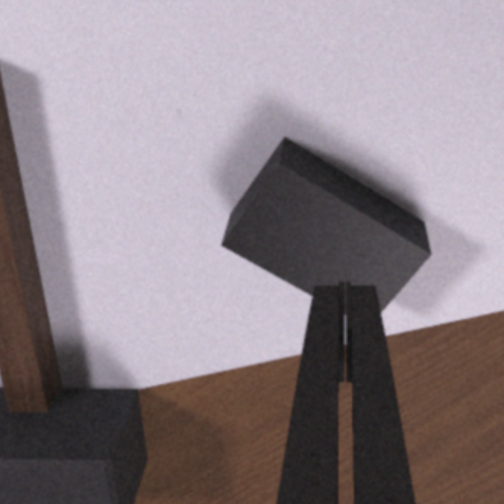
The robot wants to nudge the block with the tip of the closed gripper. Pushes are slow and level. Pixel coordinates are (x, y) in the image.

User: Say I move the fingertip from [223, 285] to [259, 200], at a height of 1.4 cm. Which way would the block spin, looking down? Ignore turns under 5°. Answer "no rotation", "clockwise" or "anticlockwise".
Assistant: clockwise
